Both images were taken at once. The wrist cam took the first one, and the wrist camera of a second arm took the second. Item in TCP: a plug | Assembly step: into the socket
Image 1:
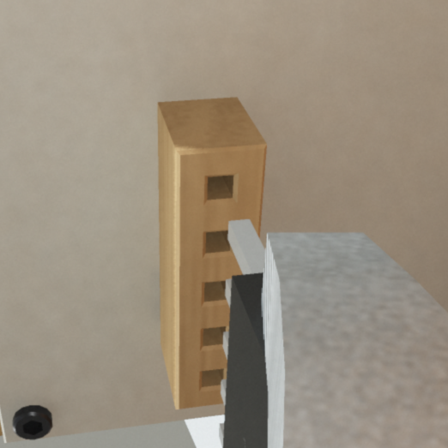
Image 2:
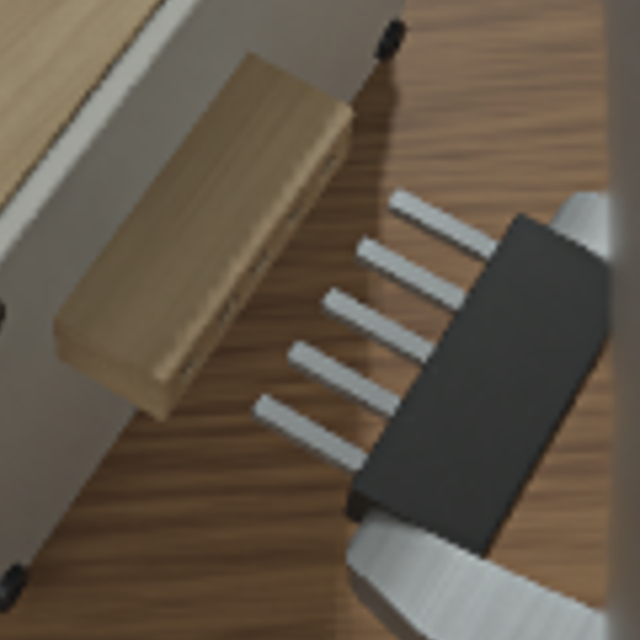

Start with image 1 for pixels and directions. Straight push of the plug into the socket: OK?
Yes. It's lined up and straight, so push it straight in.
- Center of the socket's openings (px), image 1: (216, 293)
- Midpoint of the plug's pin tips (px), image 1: (232, 338)
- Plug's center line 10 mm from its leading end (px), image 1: (253, 396)
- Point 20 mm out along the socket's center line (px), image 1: (255, 401)
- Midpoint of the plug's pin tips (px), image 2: (326, 300)
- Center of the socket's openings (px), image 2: (262, 262)
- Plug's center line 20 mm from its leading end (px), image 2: (475, 383)
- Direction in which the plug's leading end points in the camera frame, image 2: [-0.85, -0.44, 0.27]
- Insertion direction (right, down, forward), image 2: [-0.85, -0.45, 0.27]
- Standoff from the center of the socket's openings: 9 mm
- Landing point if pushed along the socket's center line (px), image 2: (261, 263)
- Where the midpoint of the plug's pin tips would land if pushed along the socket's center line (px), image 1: (216, 294)
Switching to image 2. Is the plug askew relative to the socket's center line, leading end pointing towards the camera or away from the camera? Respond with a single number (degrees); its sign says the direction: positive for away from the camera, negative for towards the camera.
-0.2
